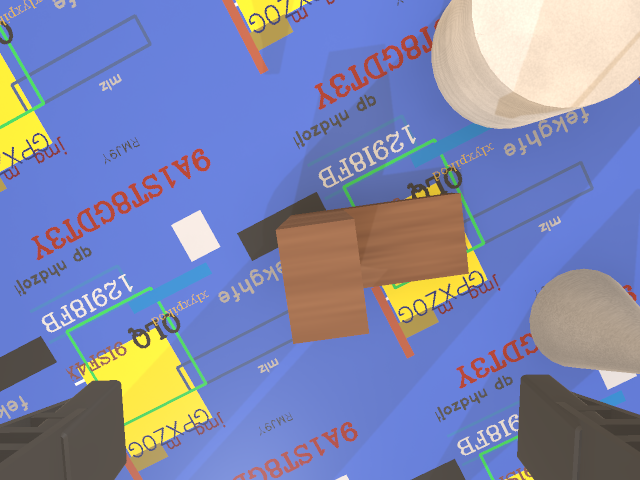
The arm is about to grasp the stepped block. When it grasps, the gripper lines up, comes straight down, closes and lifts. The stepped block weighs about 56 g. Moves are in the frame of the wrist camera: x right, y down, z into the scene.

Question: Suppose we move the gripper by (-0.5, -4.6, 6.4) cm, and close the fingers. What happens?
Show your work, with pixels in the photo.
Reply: Open fingertips: (188, 227) and (425, 224)
Their height above the table: 4.5 cm
Way in: clear.
The fingers overlap it by 2.9 cm from their tips.
Width at the pads: 2.5 cm
Once gripped, the pads press on it about 5° from head-on.
Weight: about 56 g
Center of mass: (348, 255), 1.8 cm horizontally from the middle of where it's gripped
The pads can hold that.
Answer: It's held firmly, and lifts cleanly.
